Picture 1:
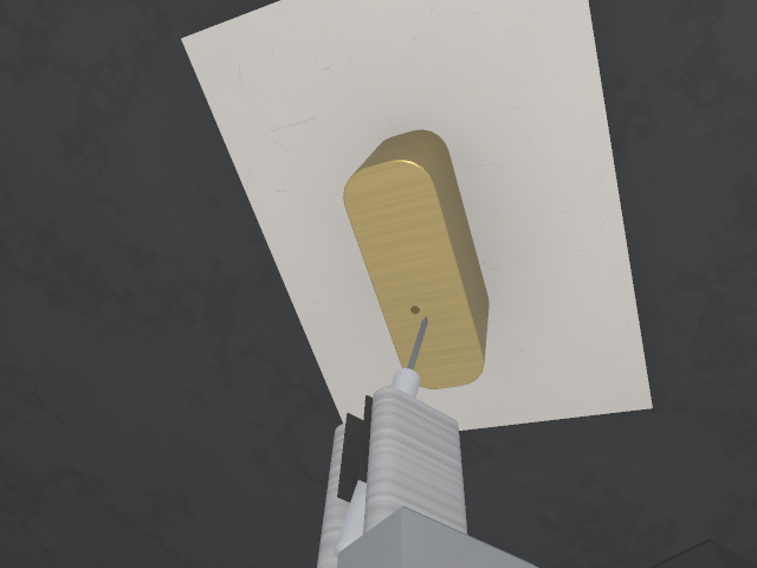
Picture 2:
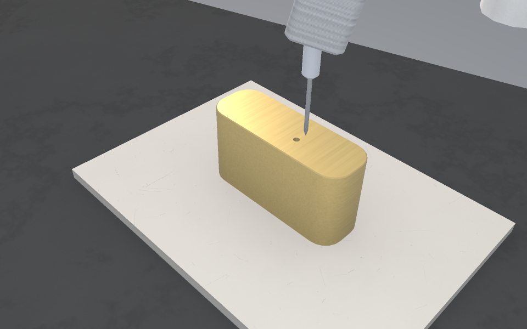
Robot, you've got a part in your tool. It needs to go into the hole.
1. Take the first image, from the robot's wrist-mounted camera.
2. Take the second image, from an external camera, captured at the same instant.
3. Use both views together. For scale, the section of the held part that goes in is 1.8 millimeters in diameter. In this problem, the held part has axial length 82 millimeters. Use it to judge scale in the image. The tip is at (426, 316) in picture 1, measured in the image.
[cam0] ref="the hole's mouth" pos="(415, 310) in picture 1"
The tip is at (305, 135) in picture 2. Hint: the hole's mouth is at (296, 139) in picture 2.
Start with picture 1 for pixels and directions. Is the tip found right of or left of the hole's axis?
right
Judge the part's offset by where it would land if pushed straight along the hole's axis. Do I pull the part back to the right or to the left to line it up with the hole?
left
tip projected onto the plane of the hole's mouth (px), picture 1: (427, 314)
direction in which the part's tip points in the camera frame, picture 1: [0.21, -0.47, 0.86]
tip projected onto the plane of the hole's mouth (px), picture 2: (305, 138)
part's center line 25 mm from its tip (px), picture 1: (410, 367)
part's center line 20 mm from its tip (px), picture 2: (308, 95)
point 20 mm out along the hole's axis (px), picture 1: (403, 346)
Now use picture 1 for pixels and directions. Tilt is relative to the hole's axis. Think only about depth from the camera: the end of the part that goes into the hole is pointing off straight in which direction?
Toward the camera
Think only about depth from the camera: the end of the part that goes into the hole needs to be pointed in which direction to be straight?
Away from the camera
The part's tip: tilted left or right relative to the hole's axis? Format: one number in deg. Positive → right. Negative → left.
1.0
